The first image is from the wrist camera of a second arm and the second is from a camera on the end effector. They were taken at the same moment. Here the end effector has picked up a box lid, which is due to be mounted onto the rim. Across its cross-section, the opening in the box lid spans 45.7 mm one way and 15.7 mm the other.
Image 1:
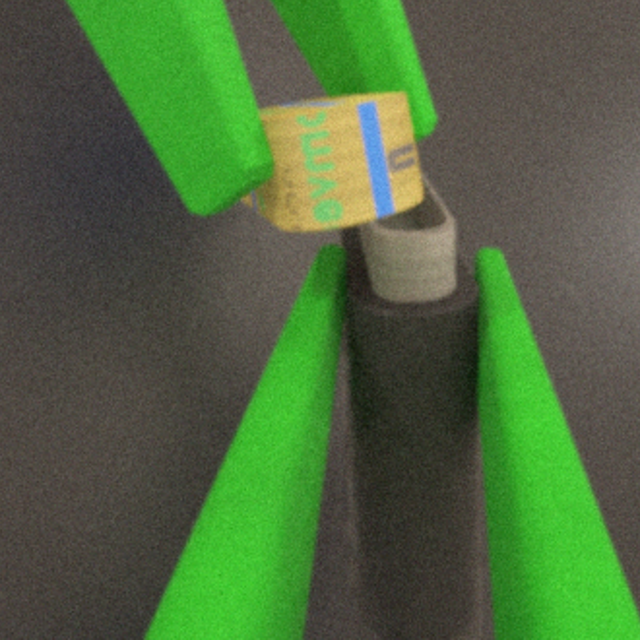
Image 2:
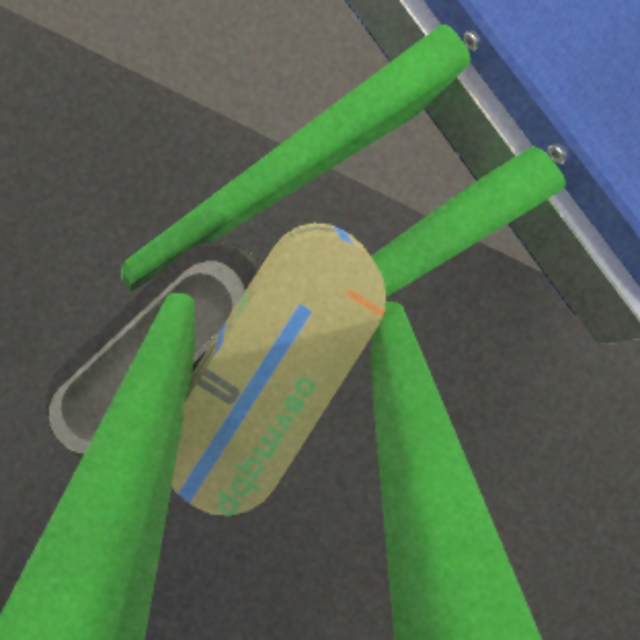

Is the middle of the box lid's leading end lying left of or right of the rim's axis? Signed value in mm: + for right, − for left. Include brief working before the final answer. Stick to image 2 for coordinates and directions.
Leading end at [274, 347], rim at [148, 355]
Gap along the axis ≈ 6.4 mm
Pushed straight on, it lands at [274, 343]
Its miss has a component of 125.8 px right
Scale that way ≈ 5.18 px/mm
Offset = 125.8 / 5.18 = 24.3 mm
So: 24.3
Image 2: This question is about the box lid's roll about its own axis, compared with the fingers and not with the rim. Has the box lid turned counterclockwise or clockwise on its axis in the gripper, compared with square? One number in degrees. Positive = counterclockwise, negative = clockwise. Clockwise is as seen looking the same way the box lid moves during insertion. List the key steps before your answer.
Across its leading end, its midline runs from [228, 317] to [320, 376]
Square in the fingers, that would run from [219, 345] to [328, 348]
So it's rolled about 31° clockwise
So: -31
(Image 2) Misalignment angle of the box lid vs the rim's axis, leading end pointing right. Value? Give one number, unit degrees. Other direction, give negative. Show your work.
Leading end at [274, 347]
10 mm back along its center line: [274, 365]
If it were straight, that would be at [274, 354]
The difference has a component of 0.6 px right
At about 5.78 px/mm, that's 0.6 / 5.78 = 0.1 mm
Its tail end leans asin(0.1 / 10) = 1° that way, so its leading end points left
So: -1
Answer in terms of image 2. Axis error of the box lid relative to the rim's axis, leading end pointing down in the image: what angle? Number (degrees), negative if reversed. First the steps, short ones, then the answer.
Leading end at [274, 347]
10 mm back along its center line: [274, 365]
If it were straight, that would be at [274, 354]
The difference has a component of 11.3 px down in the image
At about 6.06 px/mm, that's 11.3 / 6.06 = 1.9 mm
Its tail end leans asin(1.9 / 10) = 11° that way, so its leading end points up in the image
So: -11
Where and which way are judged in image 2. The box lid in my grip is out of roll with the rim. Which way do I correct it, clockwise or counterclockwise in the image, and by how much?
Clockwise, by 14°.
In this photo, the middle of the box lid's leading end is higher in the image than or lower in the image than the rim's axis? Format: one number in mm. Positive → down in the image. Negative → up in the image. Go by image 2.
-2.1
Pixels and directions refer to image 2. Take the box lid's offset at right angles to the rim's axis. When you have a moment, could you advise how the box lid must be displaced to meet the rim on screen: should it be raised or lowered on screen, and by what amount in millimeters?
Lowered, 2.1 mm
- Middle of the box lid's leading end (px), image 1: [322, 198]
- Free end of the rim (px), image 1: [400, 196]
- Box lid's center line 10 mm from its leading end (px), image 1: [311, 136]
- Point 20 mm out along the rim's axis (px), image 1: [398, 92]
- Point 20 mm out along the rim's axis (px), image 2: [128, 370]
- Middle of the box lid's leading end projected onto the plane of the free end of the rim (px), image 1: [323, 237]
